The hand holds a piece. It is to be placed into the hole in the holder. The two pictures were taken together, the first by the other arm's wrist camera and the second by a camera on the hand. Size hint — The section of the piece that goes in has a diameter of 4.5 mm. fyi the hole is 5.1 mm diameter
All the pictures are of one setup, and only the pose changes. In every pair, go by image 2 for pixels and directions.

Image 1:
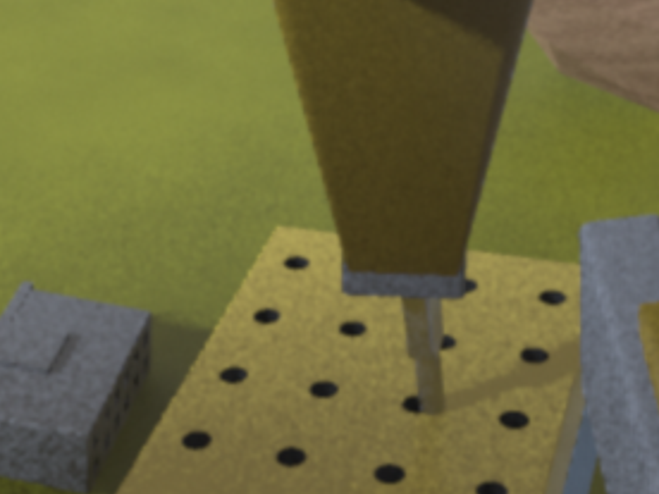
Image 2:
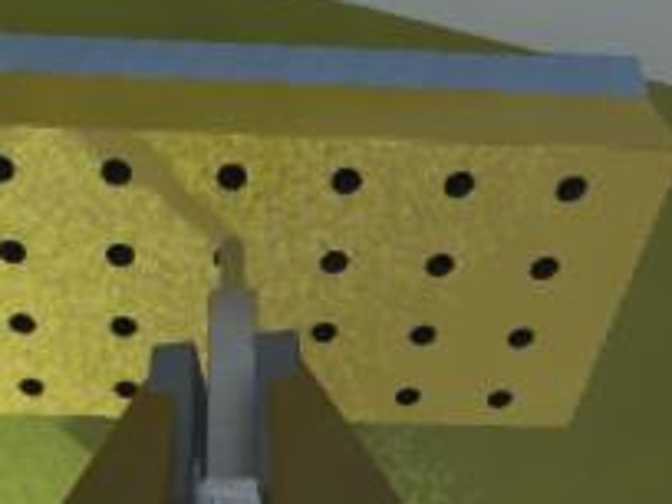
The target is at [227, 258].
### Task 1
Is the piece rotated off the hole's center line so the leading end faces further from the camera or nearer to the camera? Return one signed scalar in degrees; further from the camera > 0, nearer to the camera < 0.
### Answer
-5
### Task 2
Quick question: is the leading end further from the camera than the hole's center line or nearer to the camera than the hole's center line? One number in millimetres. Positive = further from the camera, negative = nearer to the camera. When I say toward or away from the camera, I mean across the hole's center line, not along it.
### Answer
-2.9

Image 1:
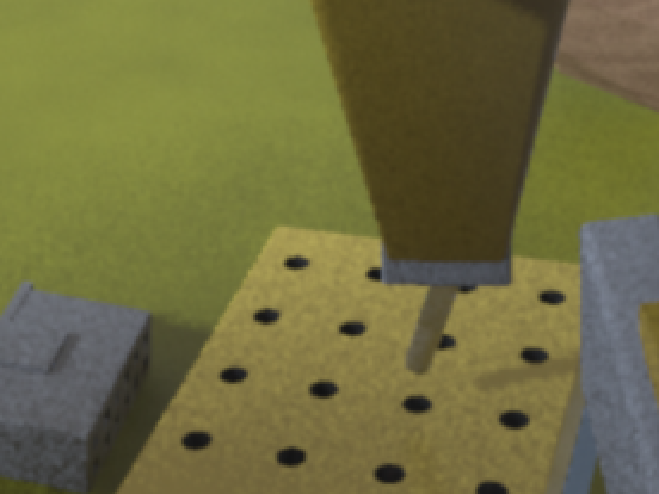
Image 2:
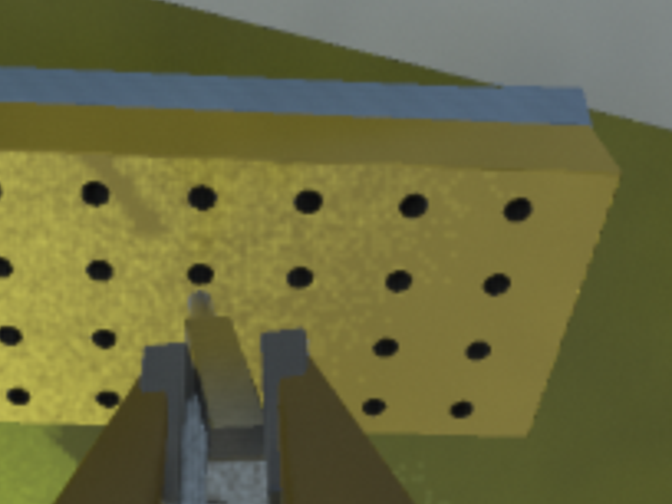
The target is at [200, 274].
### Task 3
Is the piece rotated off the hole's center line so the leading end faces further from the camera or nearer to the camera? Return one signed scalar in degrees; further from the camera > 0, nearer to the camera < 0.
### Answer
+16
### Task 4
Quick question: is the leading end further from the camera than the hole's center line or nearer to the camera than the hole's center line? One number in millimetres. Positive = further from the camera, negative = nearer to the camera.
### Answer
0.0

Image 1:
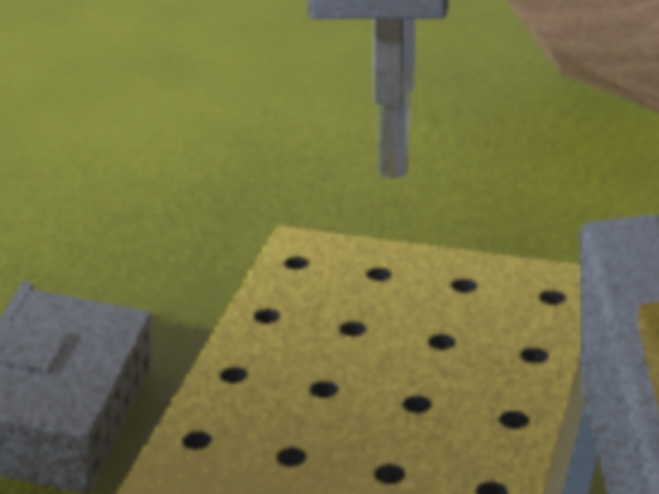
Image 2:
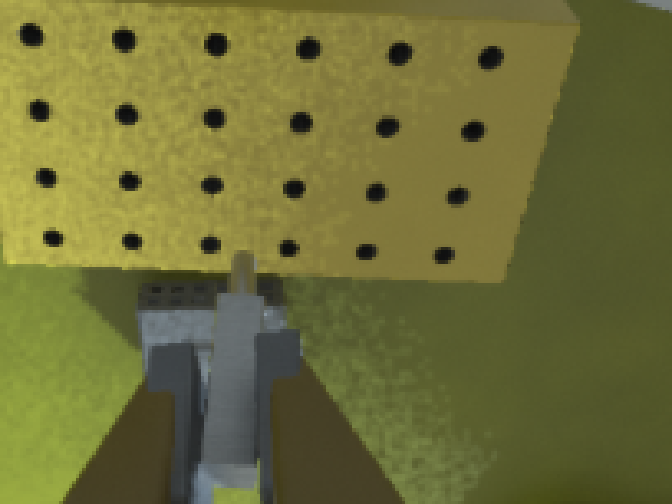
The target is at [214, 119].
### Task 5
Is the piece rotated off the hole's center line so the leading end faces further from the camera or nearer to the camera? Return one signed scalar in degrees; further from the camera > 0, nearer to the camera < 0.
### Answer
0
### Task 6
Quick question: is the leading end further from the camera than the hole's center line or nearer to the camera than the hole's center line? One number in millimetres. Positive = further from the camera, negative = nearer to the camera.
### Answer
+2.2

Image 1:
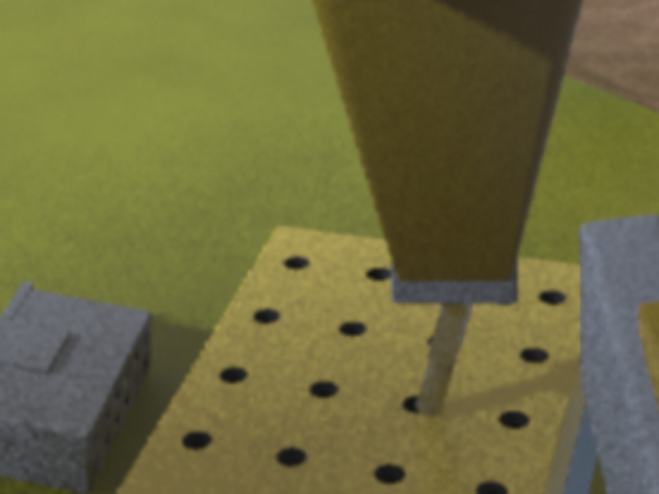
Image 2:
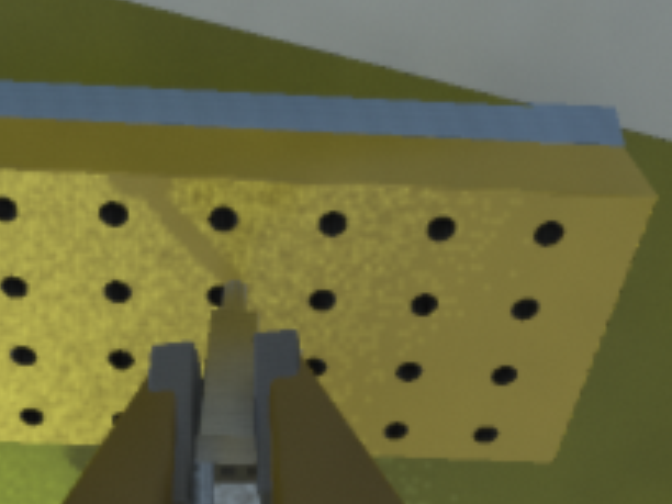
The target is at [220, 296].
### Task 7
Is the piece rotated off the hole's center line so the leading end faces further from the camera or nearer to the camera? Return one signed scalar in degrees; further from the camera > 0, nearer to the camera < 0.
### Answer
+12
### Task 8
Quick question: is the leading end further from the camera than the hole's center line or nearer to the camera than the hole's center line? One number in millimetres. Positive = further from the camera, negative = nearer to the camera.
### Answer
-2.7

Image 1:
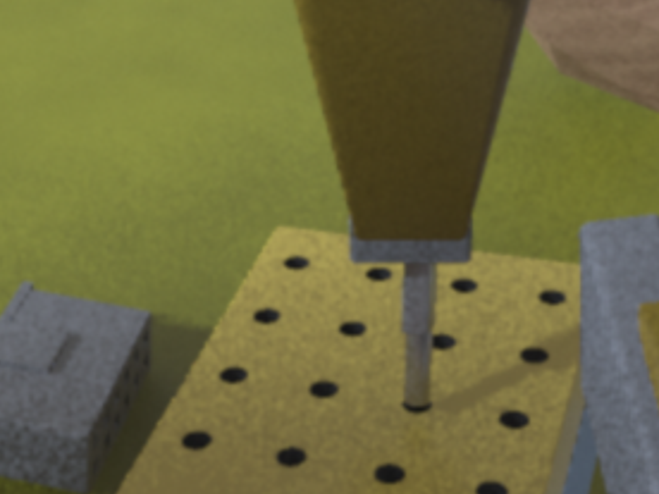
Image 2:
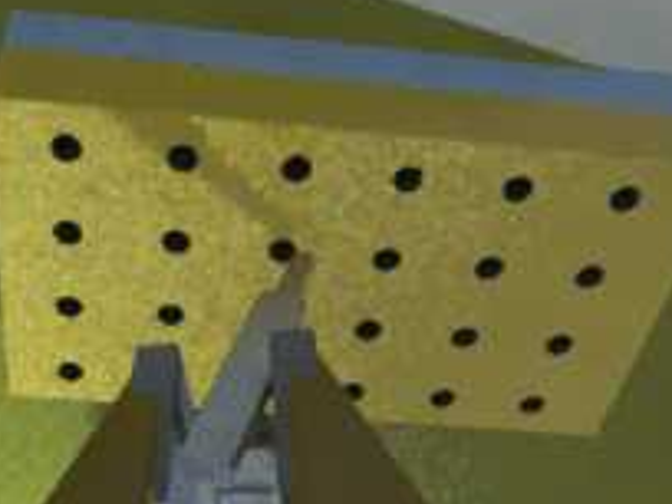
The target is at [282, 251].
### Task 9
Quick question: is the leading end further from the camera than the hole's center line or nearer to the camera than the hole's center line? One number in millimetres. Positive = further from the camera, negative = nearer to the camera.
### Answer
0.0
